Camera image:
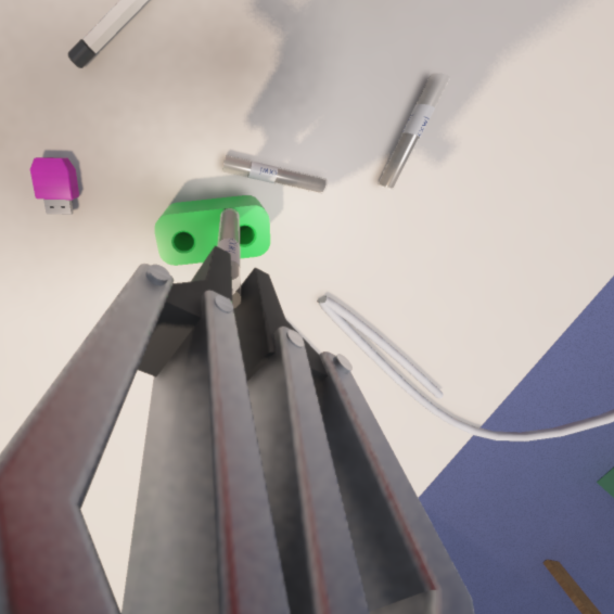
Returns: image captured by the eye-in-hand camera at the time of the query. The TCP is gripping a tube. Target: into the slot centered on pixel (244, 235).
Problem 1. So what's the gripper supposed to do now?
Tilt the tube's tail end 6° to the right and 10° nearer to the camera, pivoting on its tip. Move the tube 4.8 mm to the right and 12.4 mm further from the camera. Then guide it straight in.
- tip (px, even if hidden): (230, 216)
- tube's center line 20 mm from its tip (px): (229, 236)
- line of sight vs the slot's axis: 19°
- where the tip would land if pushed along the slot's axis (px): (229, 215)
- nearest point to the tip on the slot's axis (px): (244, 237)
